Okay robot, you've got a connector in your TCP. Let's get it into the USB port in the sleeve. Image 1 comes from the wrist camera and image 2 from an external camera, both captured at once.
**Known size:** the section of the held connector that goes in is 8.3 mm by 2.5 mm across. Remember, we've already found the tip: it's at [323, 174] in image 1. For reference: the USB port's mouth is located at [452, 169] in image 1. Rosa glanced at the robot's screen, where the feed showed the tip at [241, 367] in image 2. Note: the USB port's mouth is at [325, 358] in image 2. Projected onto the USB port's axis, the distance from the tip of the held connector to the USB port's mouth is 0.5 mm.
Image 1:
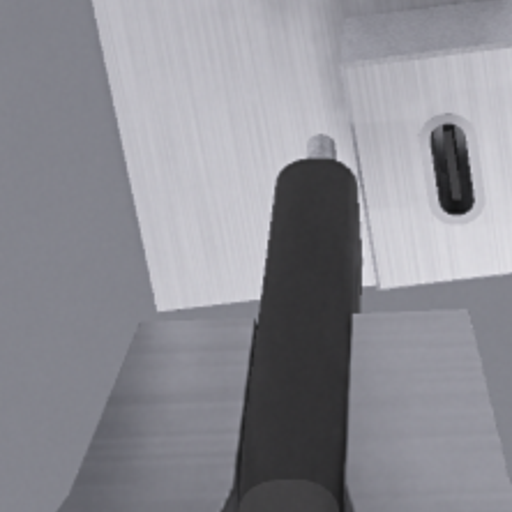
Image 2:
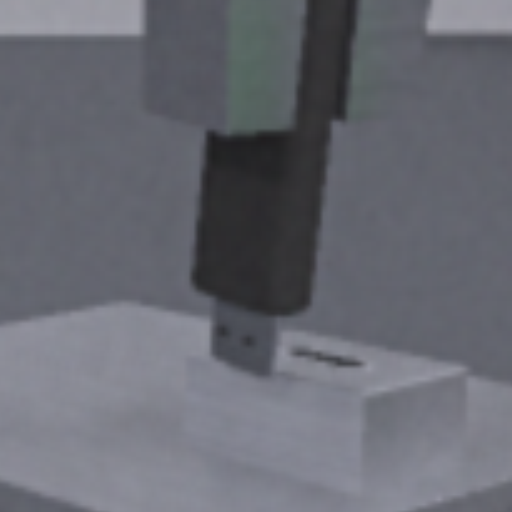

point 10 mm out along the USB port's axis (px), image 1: [454, 228]
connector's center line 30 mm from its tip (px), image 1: [304, 411]
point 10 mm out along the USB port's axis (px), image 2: [329, 260]
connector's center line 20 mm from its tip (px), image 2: [263, 167]
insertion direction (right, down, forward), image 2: [0.01, 0.98, 0.20]
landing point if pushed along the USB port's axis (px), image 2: [241, 372]
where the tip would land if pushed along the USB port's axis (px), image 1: [323, 171]
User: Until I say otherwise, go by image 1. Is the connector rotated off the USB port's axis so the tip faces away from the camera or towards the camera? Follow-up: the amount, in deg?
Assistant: towards, 5.2°
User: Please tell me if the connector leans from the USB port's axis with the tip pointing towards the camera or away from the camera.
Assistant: towards
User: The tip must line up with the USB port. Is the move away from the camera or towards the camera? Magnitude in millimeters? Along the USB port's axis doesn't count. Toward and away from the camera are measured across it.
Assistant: towards, 0.6 mm
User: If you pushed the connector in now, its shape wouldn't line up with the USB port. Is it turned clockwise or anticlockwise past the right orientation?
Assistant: It's turned clockwise past it.
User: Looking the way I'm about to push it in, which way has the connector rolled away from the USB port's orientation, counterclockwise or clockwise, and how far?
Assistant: Clockwise, 5.5°.
